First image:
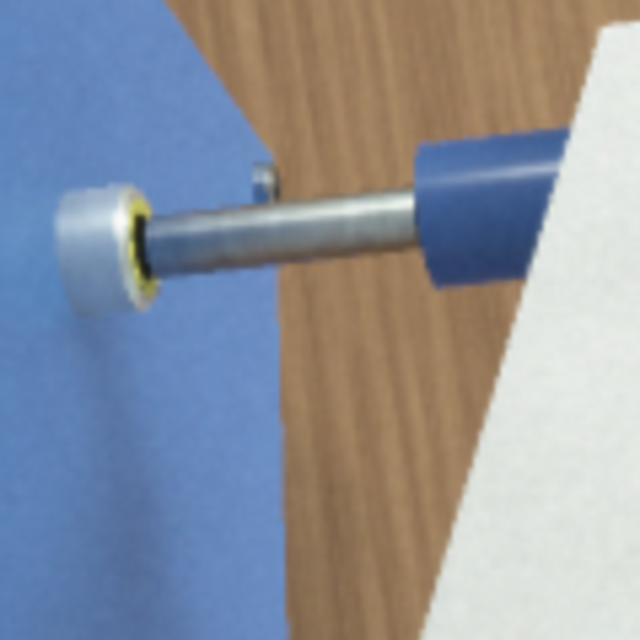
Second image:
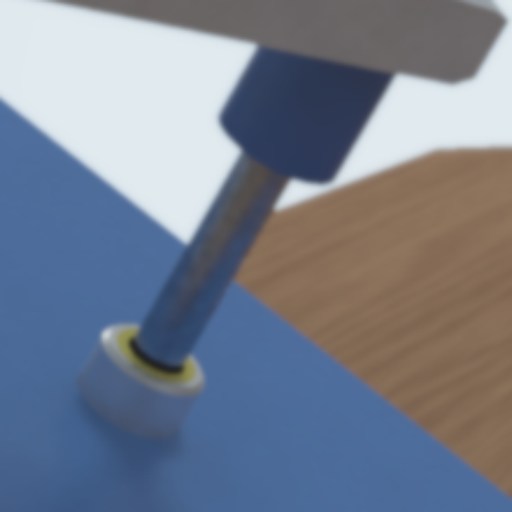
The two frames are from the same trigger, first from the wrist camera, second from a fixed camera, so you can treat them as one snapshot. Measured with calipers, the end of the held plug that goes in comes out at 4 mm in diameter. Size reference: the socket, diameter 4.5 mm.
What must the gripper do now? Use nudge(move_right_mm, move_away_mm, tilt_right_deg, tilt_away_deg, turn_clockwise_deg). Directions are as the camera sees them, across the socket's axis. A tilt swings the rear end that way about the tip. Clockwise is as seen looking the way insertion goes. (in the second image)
nudge(0.0, 0.1, 0, 0, 0)
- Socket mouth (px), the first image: [143, 247]
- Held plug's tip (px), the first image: [145, 248]
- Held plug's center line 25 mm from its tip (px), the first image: [540, 203]
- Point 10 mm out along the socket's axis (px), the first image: [300, 229]
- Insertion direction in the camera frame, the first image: [-0.99, 0.11, 0.06]
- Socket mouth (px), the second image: [156, 355]
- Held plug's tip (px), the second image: [156, 354]
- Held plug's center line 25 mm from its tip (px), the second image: [326, 61]
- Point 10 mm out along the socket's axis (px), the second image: [222, 241]
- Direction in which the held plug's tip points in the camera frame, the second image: [-0.49, 0.81, 0.32]
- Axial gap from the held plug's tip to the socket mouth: 0.0002 m
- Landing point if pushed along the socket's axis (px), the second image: [155, 356]
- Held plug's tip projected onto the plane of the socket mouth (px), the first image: [143, 248]
